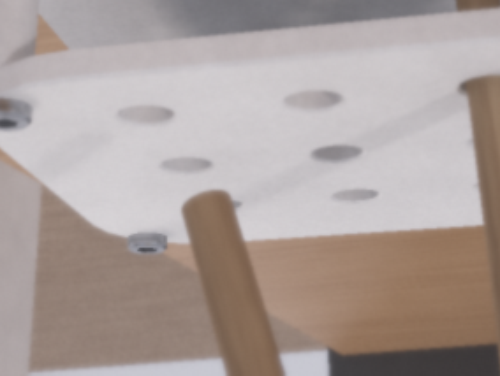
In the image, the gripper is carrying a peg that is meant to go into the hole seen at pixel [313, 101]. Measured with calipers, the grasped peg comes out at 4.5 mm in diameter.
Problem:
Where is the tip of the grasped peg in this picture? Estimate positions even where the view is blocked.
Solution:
(206, 204)
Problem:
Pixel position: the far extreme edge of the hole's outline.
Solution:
(313, 111)
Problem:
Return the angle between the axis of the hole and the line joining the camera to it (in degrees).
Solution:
70.1°
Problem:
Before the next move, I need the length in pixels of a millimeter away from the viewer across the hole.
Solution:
3.5
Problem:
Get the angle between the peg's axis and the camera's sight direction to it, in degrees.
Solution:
61.6°
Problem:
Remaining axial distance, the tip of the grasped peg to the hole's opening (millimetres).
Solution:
12 mm
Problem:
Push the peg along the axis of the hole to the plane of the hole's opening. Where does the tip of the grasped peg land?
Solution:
(205, 72)
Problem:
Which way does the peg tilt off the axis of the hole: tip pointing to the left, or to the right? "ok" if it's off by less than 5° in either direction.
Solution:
Left
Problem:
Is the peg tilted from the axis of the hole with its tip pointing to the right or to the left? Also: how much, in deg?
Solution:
Left, 15.3°
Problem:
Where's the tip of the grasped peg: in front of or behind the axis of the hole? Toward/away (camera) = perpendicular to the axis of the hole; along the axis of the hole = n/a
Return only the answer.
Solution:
In front
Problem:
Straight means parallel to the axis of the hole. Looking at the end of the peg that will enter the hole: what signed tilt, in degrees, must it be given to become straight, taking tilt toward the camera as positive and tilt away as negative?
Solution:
13.3°
